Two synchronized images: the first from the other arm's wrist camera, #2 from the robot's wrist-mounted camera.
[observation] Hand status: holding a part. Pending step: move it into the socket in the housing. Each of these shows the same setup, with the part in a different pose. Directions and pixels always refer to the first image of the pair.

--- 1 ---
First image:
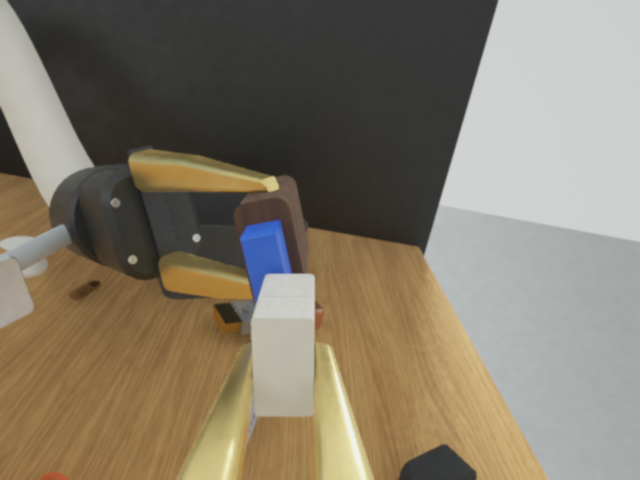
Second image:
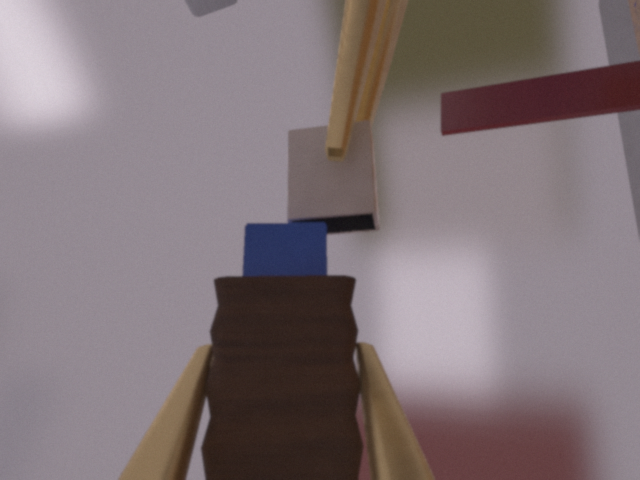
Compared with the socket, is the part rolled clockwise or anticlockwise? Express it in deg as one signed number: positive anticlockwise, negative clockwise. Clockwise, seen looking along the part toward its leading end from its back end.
-11
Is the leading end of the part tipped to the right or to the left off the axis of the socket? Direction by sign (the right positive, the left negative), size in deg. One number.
0
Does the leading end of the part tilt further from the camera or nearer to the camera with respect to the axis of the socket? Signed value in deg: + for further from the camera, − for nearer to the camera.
0
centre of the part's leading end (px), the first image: [265, 271]

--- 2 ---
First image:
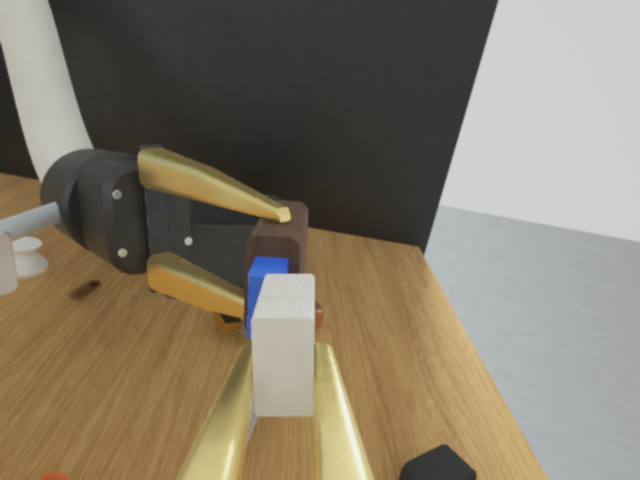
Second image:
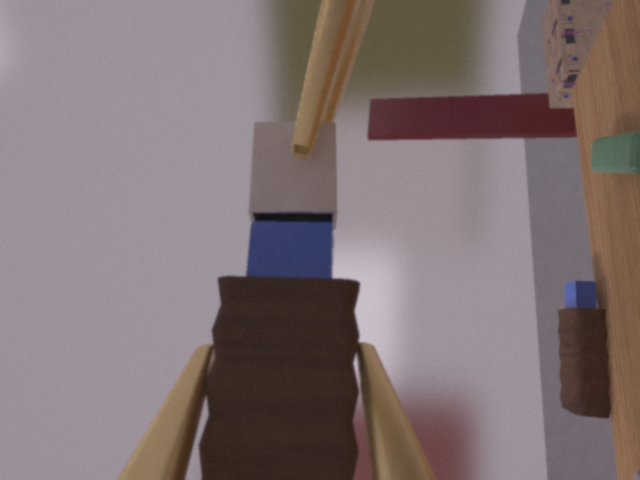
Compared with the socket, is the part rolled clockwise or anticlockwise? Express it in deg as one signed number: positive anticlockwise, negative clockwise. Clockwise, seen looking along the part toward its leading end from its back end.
3
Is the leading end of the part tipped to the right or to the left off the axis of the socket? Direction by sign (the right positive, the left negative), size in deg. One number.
-1
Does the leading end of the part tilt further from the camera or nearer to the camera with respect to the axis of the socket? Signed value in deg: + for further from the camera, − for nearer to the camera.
2
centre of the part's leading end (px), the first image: [264, 308]

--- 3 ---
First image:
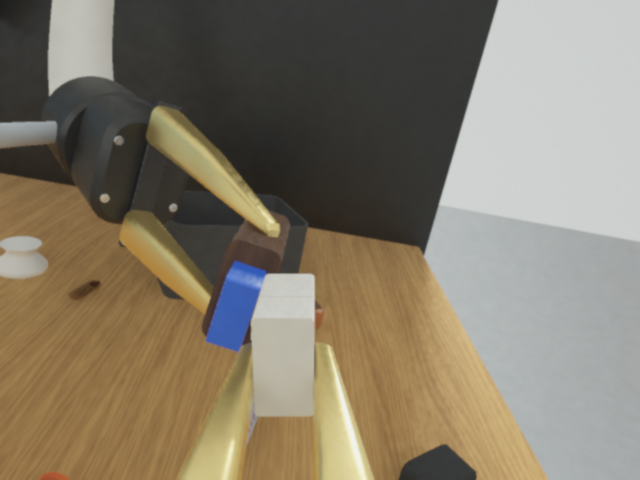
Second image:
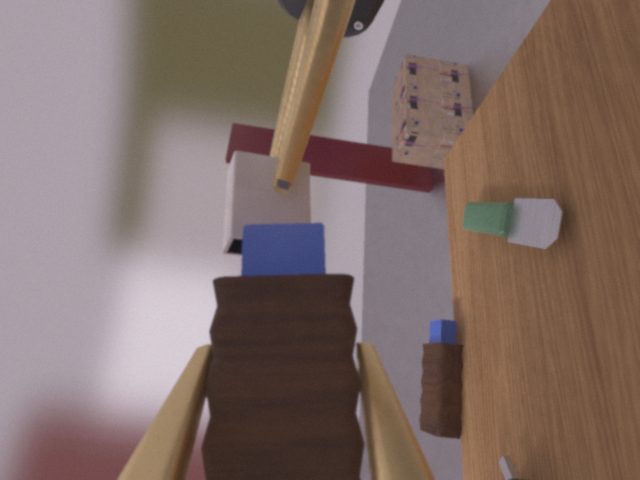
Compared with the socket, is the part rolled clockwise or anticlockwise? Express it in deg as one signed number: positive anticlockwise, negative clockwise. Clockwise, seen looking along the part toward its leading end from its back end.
20
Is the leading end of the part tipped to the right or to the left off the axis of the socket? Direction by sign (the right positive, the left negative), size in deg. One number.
0
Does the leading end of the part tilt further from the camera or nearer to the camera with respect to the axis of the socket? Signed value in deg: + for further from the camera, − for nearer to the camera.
0
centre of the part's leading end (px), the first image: [232, 316]

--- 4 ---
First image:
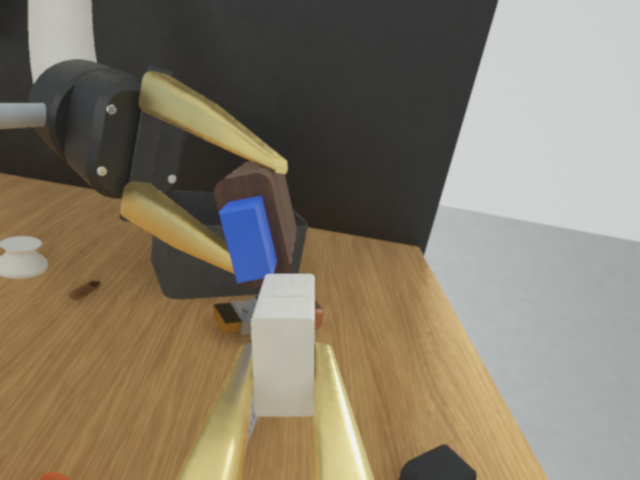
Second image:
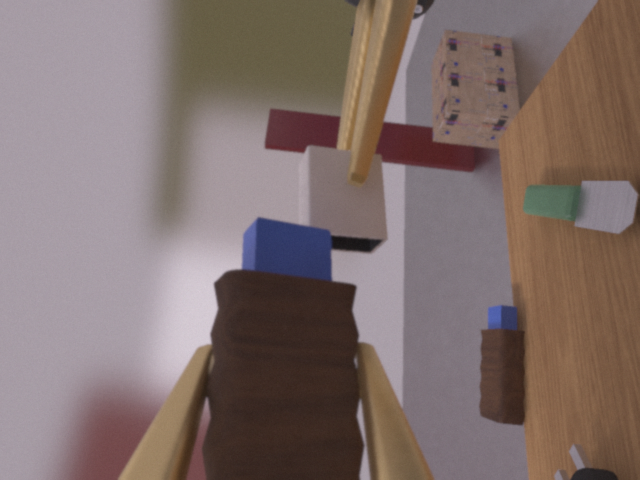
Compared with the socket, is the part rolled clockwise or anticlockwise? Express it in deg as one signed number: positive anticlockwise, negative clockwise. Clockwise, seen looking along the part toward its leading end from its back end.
-11
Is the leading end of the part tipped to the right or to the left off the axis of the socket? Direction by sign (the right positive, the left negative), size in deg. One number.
0
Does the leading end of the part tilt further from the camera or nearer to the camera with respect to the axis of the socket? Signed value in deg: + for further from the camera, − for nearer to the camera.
0
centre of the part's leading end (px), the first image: [245, 245]

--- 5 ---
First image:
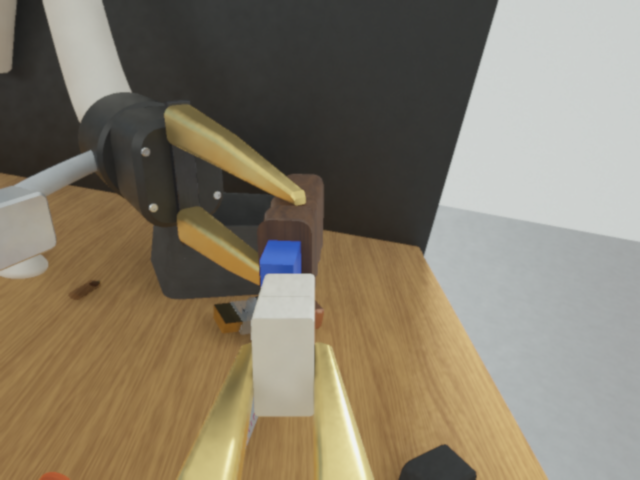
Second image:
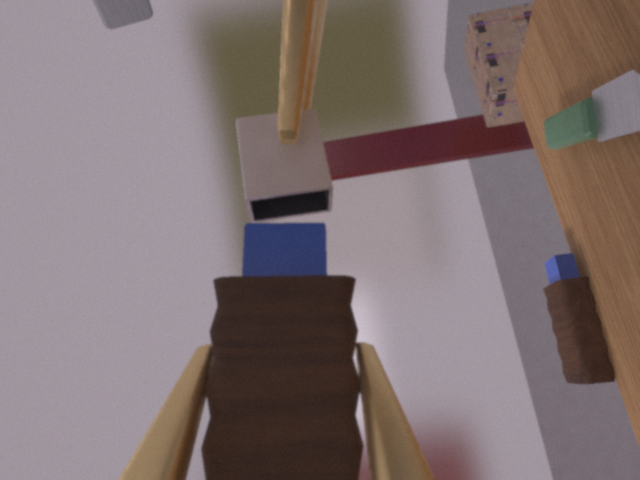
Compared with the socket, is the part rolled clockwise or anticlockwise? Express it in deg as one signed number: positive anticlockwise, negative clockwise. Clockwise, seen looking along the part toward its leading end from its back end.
1
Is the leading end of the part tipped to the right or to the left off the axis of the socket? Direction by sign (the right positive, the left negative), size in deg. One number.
-3
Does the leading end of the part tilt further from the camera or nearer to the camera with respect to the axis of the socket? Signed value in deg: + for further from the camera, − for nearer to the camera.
10
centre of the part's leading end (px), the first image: [277, 294]
